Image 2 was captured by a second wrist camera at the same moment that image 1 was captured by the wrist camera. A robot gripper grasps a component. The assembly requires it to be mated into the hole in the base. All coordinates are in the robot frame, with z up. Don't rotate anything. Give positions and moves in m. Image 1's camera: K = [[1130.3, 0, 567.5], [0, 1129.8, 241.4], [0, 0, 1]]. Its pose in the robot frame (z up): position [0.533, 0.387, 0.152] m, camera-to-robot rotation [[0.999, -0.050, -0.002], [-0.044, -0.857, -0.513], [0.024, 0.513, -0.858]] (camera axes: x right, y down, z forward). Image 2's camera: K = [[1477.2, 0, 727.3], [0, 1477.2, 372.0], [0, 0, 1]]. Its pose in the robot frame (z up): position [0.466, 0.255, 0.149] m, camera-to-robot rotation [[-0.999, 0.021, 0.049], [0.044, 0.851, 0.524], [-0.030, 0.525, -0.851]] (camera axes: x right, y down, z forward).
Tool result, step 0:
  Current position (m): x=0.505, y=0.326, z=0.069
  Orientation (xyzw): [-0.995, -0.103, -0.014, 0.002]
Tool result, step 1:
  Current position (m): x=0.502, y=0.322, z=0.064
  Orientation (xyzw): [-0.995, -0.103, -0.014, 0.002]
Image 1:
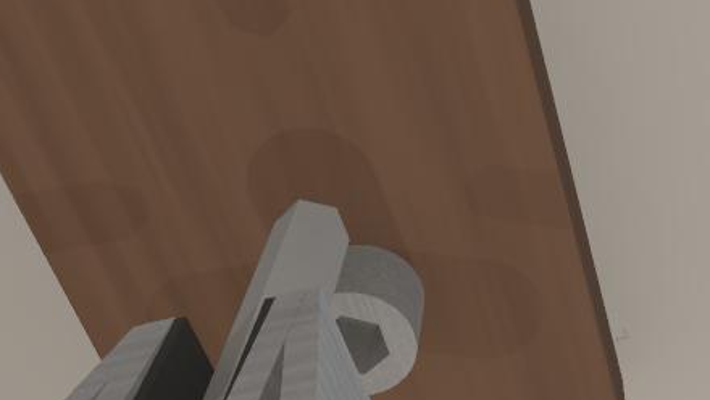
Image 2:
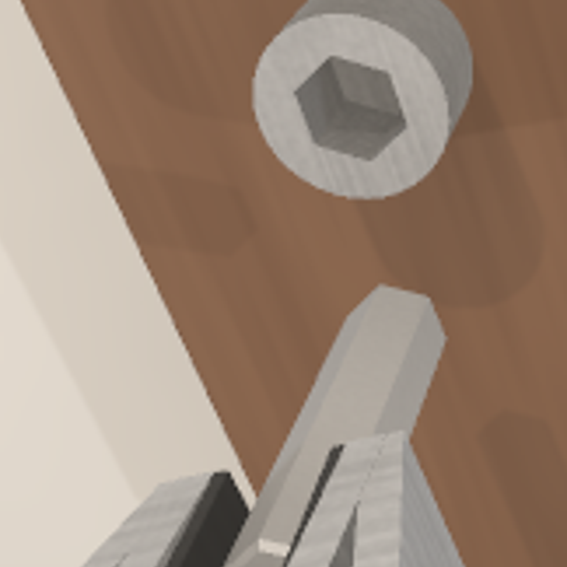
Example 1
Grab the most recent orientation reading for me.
[-0.995, -0.103, -0.014, 0.002]

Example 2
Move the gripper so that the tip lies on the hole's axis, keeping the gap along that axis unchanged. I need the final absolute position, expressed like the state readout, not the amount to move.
x=0.504, y=0.303, z=0.064
